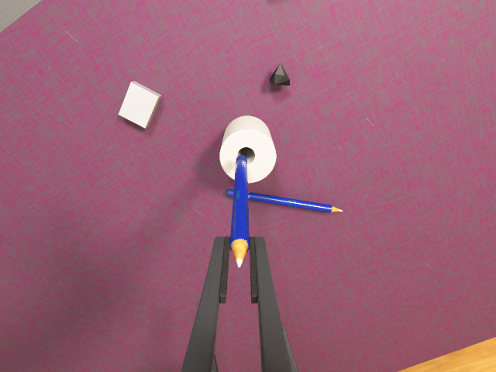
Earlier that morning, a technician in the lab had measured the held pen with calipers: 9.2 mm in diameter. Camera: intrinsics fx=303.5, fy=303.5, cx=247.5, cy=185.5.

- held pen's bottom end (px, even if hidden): [241, 159]
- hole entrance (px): [246, 155]
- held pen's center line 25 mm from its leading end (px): [241, 170]
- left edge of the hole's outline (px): [237, 155]
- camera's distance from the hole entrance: 26.6 cm

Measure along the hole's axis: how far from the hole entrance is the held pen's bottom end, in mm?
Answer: Unclear from this far: probably 0 to 26 mm. A closer look would help.
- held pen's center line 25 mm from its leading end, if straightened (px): [241, 170]
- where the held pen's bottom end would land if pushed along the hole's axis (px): [241, 153]

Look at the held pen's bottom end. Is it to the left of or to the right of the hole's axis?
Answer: left

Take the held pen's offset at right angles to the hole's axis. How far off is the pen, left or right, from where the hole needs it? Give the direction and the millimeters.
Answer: 4 mm left

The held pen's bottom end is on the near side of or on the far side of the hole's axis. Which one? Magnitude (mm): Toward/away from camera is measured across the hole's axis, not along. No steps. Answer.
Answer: 2 mm to the near side
